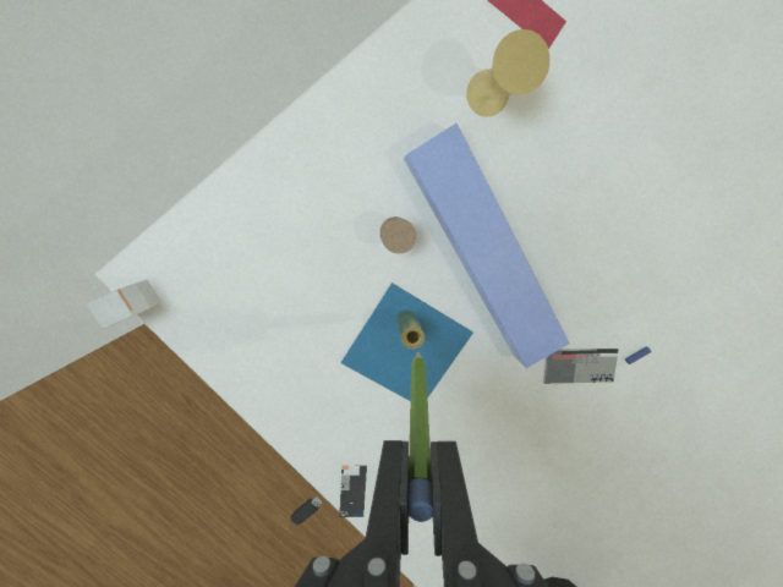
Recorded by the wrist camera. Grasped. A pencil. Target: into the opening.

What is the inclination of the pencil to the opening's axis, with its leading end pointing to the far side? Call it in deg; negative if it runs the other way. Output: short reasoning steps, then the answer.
If it were straight, the pencil would be seen about 24° from end-on
It's seen about 26° from end-on
Its rear end leans 26 - 24 = 2° to the far side, so its leading end points to the near side
Answer: -2
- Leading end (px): (418, 352)
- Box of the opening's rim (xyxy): [406, 331, 419, 343]
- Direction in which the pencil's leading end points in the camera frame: [0.06, -0.30, 0.95]
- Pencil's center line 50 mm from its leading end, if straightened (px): (430, 388)
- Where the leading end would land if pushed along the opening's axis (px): (413, 337)
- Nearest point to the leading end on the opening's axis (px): (418, 352)
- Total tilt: 8°
